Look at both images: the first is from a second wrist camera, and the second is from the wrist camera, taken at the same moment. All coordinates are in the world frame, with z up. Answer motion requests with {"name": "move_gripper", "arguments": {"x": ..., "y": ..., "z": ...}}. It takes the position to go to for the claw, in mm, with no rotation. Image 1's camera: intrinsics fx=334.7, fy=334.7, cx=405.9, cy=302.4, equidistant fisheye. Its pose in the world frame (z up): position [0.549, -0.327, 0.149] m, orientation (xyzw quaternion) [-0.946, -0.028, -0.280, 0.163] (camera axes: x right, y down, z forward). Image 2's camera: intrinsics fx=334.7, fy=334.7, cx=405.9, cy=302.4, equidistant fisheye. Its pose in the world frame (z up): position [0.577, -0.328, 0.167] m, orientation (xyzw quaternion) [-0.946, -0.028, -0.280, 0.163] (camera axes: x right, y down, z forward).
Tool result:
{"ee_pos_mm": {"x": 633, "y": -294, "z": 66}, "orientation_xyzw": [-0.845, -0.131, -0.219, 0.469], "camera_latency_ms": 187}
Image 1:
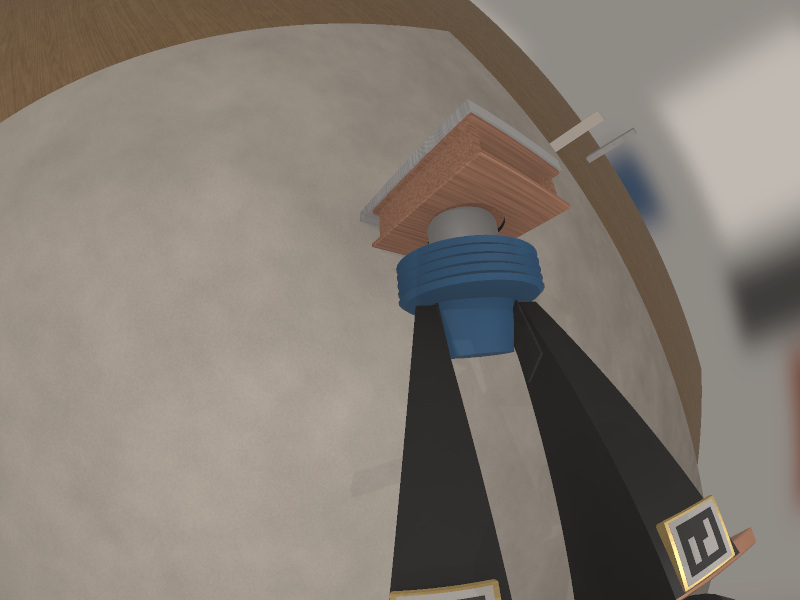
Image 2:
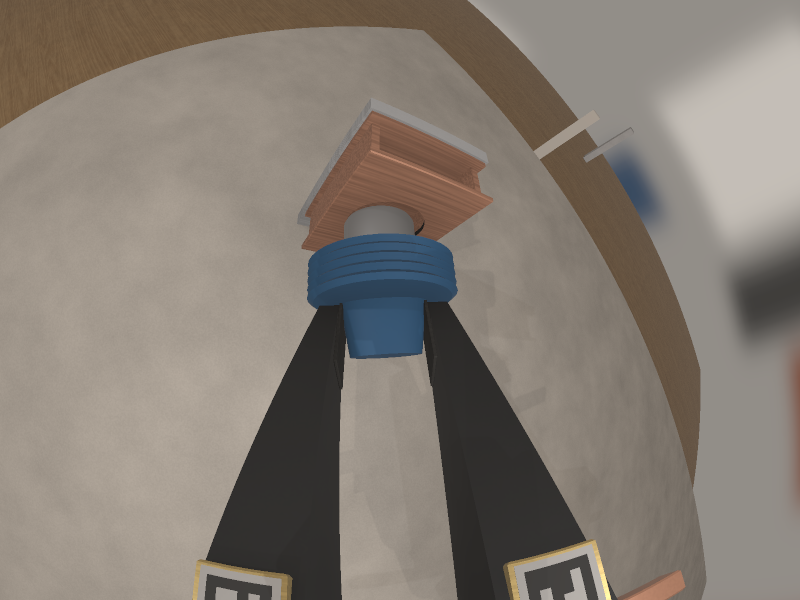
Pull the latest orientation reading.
[-0.845, -0.131, -0.219, 0.469]

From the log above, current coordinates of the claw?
{"x": 633, "y": -294, "z": 66}

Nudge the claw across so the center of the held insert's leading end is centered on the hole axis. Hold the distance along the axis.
{"name": "move_gripper", "arguments": {"x": 636, "y": -294, "z": 66}}

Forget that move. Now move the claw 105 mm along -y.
{"name": "move_gripper", "arguments": {"x": 633, "y": -399, "z": 66}}
